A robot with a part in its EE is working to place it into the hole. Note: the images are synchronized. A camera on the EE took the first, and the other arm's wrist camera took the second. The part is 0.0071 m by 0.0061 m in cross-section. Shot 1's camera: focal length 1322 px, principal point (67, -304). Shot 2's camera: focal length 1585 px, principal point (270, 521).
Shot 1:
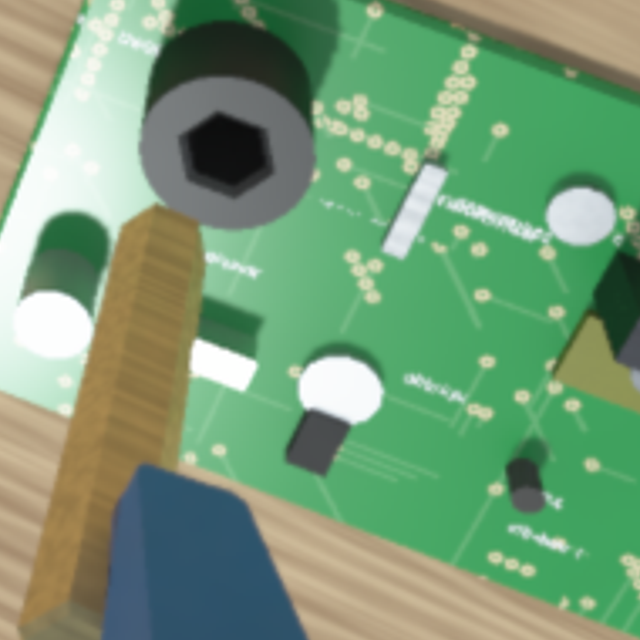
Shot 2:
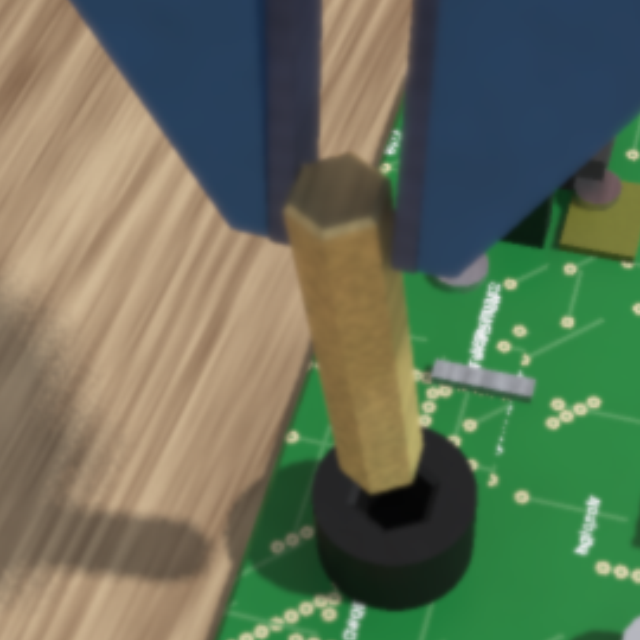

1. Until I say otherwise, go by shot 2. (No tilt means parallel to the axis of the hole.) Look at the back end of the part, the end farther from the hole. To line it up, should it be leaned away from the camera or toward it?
Away
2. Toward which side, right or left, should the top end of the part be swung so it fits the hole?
right
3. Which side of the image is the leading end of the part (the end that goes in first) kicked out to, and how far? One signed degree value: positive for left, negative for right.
-4°
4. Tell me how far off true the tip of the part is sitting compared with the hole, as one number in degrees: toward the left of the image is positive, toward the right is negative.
-4°
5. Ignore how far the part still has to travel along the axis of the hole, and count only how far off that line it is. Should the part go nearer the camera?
No
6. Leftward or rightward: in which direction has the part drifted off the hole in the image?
Leftward
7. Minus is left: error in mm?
-1.0 mm
